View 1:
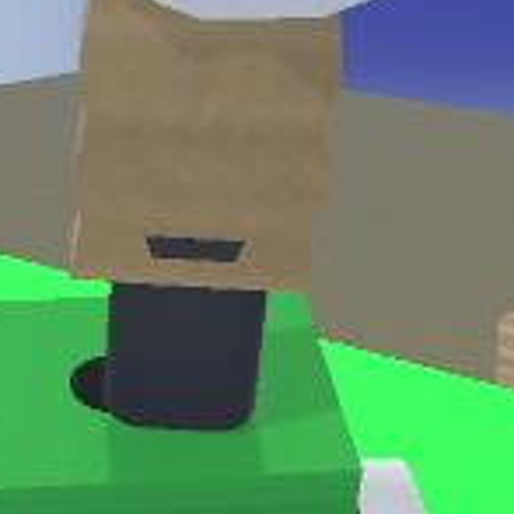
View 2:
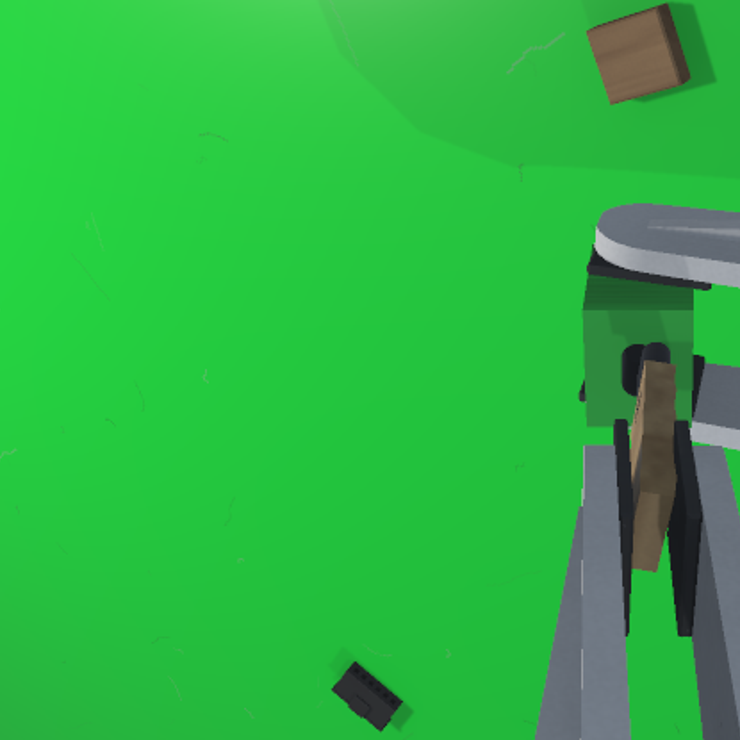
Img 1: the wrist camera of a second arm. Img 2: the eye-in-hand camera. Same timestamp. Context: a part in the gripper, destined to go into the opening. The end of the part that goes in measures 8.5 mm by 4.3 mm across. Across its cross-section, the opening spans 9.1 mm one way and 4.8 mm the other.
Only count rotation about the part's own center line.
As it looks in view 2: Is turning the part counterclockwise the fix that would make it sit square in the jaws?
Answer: yes
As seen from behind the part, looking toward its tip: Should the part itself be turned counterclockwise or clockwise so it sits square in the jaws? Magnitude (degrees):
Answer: counterclockwise, 8 degrees
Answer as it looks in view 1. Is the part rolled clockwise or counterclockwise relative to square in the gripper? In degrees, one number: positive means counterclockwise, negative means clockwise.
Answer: -8
